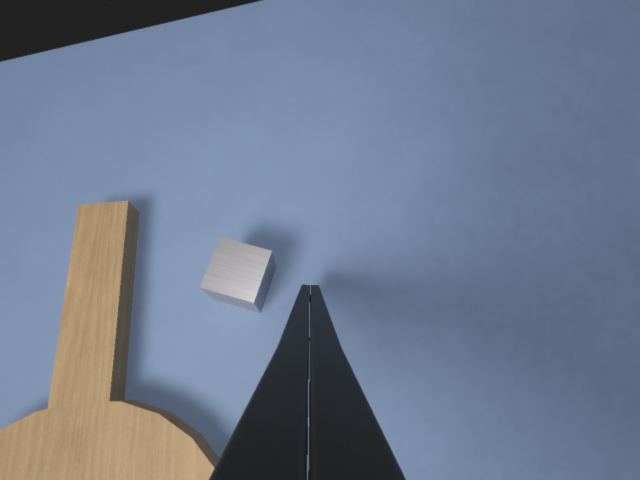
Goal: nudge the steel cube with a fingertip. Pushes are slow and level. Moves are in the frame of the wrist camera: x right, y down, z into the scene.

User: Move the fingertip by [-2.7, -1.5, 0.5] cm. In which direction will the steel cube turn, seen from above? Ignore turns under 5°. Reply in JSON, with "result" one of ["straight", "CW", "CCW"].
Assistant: {"result": "CCW"}

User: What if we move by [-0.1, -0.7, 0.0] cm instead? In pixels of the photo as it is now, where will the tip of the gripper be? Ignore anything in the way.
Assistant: [307, 281]

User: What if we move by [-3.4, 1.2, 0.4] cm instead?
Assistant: [242, 318]
